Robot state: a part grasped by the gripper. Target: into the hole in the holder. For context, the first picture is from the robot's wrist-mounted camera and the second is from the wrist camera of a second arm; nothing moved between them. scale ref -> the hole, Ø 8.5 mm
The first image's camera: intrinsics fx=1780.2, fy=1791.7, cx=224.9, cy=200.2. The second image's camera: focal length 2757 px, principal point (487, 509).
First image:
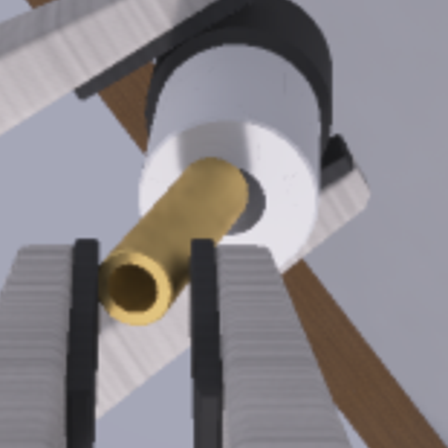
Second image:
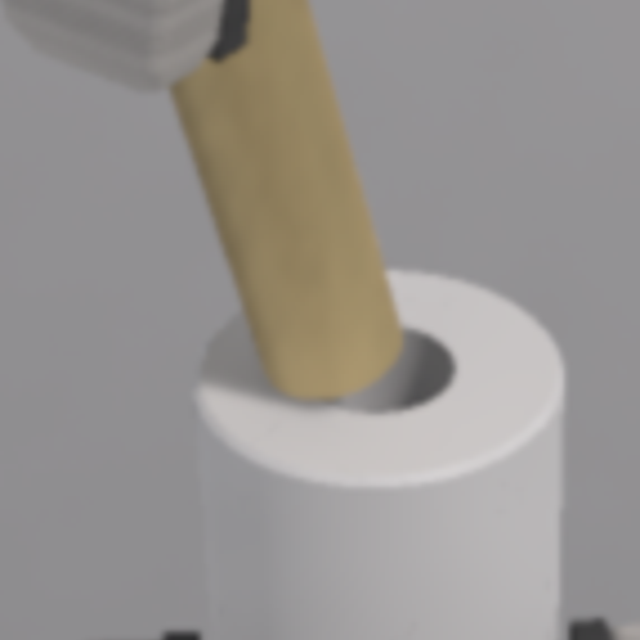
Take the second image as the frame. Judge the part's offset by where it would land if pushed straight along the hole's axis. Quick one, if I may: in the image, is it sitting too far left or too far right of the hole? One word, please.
left

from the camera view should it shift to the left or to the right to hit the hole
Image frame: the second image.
to the right

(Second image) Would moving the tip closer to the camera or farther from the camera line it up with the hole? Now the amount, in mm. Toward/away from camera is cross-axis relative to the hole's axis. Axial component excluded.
0 mm

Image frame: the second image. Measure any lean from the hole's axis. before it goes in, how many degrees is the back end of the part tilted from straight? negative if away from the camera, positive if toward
+6.9°

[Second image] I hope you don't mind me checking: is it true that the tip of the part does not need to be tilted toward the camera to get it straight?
No

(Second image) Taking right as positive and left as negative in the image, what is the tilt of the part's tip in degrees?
11.5°

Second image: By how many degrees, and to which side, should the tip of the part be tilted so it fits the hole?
11.5° to the left
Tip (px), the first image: (213, 191)
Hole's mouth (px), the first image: (228, 201)
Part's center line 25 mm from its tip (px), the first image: (146, 272)
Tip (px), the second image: (332, 349)
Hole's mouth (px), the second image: (378, 368)
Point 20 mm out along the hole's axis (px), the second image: (369, 38)
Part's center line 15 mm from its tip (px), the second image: (264, 129)
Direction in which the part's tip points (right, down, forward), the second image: [0.19, 0.69, 0.70]
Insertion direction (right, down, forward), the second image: [0.00, 0.79, 0.61]
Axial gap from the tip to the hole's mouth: 2 mm
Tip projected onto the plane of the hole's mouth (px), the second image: (333, 373)
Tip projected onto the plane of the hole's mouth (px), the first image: (214, 185)
